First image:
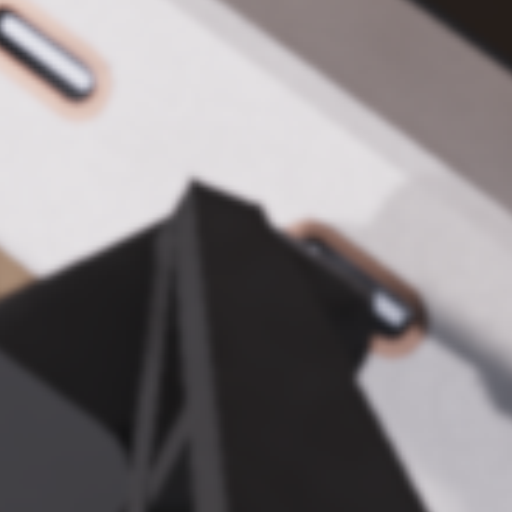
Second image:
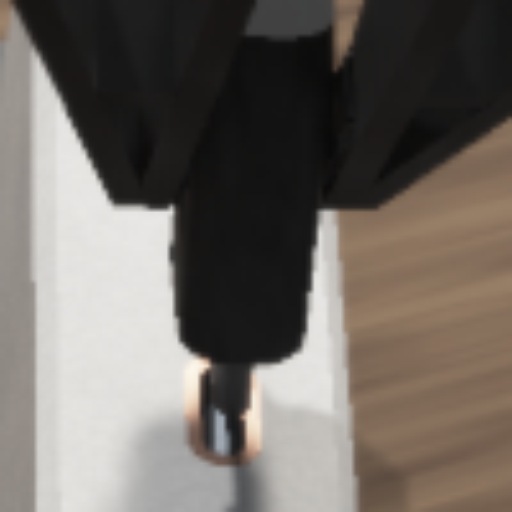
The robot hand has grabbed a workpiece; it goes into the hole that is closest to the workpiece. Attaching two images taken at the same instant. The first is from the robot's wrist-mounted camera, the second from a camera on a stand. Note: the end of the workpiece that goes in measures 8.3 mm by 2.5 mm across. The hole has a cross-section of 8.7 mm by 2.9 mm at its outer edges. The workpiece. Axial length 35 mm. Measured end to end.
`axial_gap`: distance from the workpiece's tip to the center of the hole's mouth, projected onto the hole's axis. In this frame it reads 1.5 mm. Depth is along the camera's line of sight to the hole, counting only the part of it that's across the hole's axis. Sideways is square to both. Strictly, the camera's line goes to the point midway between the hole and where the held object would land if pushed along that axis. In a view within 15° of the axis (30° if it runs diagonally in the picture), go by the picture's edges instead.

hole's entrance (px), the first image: (350, 288)
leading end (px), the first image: (318, 271)
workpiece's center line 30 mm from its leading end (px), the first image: (63, 419)
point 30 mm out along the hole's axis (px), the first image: (117, 397)
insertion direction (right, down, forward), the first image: [0.43, -0.16, 0.89]
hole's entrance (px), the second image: (222, 410)
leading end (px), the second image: (228, 376)
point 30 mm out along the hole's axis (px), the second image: (294, 65)
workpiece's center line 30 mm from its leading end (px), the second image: (264, 30)
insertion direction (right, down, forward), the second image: [-0.11, 0.74, 0.66]
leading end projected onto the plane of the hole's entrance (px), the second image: (225, 392)
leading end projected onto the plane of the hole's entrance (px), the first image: (328, 266)
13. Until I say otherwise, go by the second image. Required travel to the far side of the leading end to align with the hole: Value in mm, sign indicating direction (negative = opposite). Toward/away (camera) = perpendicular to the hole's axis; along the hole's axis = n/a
-1.8
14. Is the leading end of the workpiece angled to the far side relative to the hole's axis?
yes
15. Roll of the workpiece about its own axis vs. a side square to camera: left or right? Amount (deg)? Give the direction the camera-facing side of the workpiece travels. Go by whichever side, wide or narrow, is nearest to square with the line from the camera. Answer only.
right, 8°
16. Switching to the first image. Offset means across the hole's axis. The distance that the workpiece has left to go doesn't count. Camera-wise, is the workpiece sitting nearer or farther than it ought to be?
farther
